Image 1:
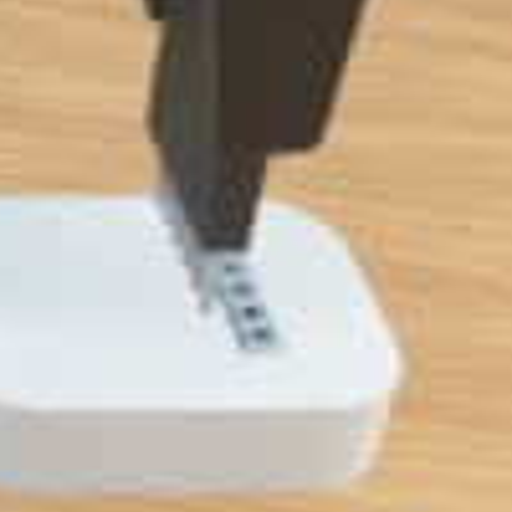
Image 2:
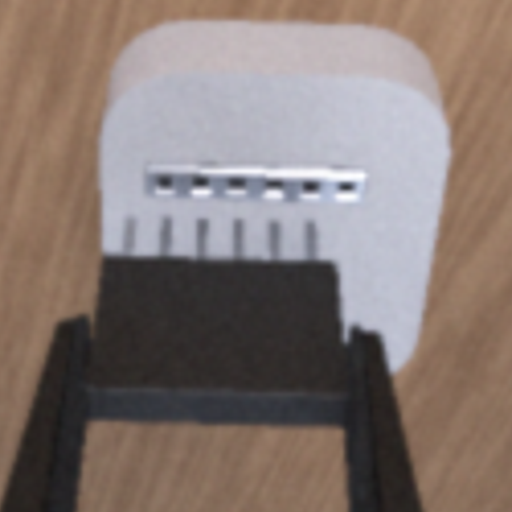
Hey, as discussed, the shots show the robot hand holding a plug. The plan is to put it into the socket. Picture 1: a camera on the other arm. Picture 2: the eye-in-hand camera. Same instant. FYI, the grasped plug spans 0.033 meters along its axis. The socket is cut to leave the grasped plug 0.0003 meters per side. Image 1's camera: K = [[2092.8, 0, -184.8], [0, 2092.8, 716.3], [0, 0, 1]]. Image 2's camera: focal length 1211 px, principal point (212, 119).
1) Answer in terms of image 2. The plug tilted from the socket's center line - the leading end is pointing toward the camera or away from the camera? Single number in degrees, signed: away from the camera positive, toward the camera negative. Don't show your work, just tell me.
-1
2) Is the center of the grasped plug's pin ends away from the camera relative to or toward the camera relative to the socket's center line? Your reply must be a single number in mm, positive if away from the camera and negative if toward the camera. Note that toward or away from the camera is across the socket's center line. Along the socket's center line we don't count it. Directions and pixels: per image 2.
+6.2
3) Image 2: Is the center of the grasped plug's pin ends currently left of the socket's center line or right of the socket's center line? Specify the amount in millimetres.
4.9 mm left
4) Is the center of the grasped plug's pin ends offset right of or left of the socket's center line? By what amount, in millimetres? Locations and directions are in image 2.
4.9 mm left
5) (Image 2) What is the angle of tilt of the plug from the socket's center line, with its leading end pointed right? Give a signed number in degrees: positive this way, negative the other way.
0
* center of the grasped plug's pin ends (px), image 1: (180, 255)
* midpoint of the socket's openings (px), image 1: (236, 276)
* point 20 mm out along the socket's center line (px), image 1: (270, 138)
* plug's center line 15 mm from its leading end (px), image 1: (200, 152)
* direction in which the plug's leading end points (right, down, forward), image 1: [-0.04, 0.71, 0.70]
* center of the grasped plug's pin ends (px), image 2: (220, 222)
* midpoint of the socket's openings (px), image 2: (255, 187)
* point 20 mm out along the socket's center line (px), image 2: (257, 287)
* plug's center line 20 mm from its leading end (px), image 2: (218, 326)
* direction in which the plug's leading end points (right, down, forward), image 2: [0.02, -0.60, 0.80]
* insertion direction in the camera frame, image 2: [0.02, -0.58, 0.82]
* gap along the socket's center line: 0.2 mm
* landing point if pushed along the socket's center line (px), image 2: (220, 221)
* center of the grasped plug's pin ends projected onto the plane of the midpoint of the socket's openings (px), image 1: (180, 256)
